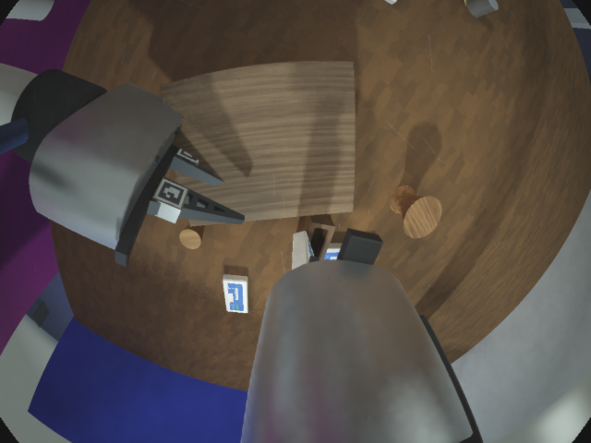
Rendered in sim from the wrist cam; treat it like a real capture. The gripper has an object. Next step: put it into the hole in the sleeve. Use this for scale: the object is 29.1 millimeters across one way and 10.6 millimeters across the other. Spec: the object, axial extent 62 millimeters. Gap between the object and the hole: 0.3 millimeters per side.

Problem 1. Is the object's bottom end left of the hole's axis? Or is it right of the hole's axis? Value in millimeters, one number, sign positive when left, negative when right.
+10.4
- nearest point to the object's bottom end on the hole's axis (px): (317, 246)
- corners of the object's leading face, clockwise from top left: (295, 234), (304, 231), (313, 258), (304, 261)
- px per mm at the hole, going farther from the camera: 1.0

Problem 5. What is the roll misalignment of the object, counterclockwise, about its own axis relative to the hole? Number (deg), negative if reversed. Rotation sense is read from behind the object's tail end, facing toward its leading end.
+30

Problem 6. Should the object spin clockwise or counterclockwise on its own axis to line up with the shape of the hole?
clockwise
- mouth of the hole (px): (317, 244)

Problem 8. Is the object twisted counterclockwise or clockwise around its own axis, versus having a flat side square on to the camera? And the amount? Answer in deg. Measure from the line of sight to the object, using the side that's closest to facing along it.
14 degrees counterclockwise
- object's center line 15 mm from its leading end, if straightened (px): (306, 258)
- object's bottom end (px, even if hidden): (304, 246)
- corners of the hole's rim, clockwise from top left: (315, 228), (328, 230), (318, 259), (306, 257)
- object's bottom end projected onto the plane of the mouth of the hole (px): (304, 244)

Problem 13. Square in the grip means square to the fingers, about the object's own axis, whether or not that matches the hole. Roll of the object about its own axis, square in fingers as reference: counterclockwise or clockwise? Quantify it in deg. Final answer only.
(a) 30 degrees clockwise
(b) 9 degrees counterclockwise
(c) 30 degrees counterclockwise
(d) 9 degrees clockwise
c

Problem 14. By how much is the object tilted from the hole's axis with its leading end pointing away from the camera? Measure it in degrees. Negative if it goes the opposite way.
+6
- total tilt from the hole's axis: 7 degrees
